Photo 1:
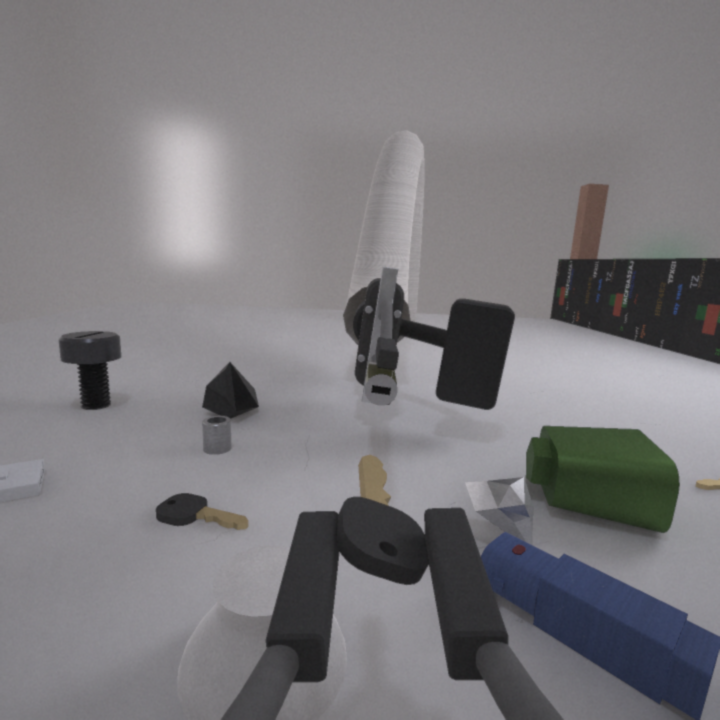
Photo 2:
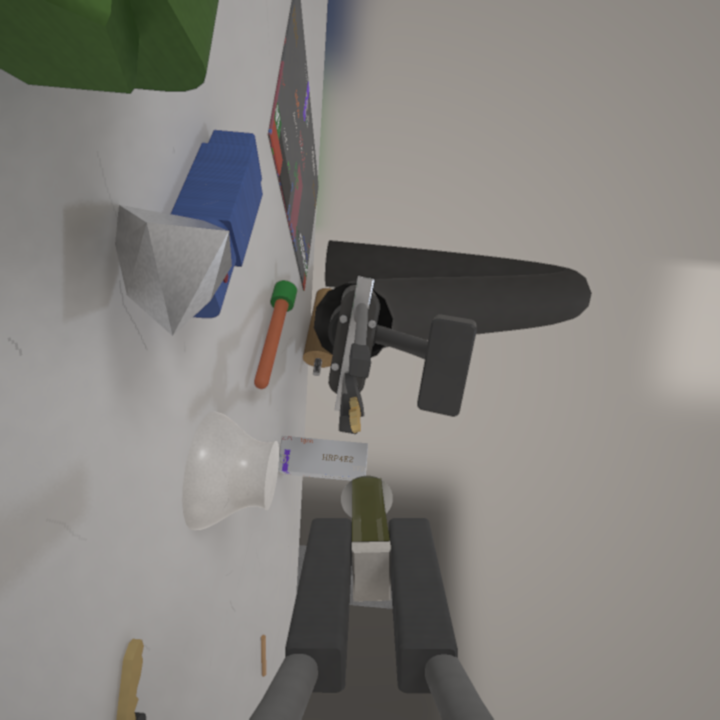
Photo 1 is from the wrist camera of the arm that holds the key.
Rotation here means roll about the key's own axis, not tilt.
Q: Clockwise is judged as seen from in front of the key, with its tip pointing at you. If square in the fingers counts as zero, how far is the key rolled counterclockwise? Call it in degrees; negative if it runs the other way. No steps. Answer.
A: 26
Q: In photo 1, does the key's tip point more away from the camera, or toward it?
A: away
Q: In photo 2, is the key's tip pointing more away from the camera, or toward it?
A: toward
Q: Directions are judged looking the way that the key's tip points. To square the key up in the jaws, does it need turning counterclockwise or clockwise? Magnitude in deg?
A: counterclockwise, 26°
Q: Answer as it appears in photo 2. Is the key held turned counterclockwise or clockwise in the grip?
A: counterclockwise
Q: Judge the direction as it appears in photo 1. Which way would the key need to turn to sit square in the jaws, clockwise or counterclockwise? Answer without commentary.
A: counterclockwise
